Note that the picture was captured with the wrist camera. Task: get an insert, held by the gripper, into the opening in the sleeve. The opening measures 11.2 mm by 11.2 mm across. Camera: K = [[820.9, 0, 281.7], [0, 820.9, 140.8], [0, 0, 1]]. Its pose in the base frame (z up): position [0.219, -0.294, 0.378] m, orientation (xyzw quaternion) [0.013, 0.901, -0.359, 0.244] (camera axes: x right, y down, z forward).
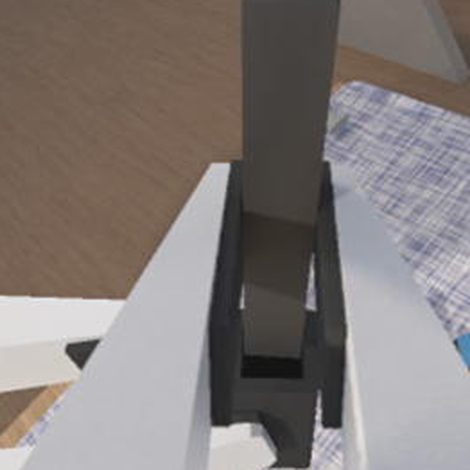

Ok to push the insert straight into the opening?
Not yet. Twist the insert 2° counterclockwise, as seen from its back end. Shift the insert 1.9 mm closer to the camera. Then guide it straight in.
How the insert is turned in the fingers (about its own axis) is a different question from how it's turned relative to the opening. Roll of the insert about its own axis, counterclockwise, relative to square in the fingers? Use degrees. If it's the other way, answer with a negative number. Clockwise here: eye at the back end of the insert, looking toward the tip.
-2
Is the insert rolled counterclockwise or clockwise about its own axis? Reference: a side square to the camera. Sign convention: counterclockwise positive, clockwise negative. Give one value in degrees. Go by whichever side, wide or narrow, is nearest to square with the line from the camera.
0
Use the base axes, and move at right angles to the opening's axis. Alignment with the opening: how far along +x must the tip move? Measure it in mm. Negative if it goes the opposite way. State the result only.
-0.2
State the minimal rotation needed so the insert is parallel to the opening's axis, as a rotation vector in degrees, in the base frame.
[1, 2, 1]
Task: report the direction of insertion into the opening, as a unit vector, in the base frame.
[0.46, 0.00, -0.89]
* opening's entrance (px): (272, 349)
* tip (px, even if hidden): (273, 331)
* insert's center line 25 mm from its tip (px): (277, 257)
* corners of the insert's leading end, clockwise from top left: (250, 306), (299, 310), (297, 356), (246, 353)
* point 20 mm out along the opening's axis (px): (273, 290)
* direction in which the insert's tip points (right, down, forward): [-0.03, 0.63, 0.77]
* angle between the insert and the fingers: 65°
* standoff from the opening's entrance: 3.1 mm
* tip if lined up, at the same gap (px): (273, 341)
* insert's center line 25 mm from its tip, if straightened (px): (274, 252)
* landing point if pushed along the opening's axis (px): (273, 339)
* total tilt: 2°
